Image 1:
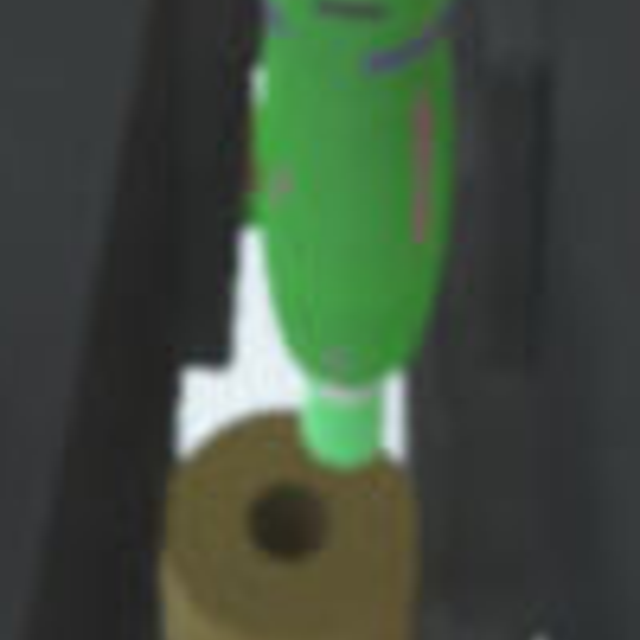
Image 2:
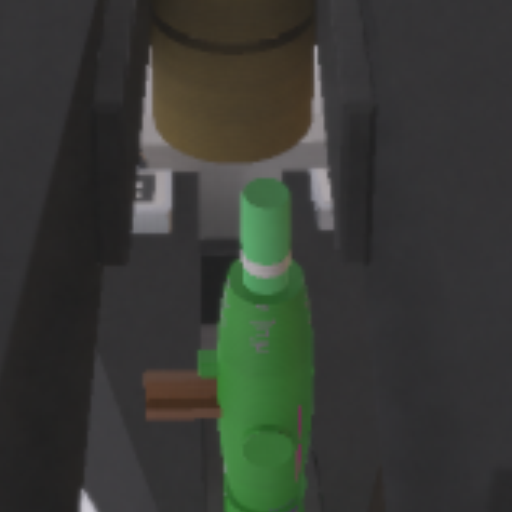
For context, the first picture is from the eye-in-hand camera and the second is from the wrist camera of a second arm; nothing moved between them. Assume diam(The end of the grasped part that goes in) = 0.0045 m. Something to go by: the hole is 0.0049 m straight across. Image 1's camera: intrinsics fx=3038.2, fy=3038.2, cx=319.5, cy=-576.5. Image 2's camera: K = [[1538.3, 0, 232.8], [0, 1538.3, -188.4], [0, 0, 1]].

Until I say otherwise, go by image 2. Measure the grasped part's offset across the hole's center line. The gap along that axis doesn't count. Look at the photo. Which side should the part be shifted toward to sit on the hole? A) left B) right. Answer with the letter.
A
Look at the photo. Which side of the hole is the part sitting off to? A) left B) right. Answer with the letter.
B
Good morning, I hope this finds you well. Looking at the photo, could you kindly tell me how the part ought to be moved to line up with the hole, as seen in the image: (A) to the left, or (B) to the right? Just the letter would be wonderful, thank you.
A
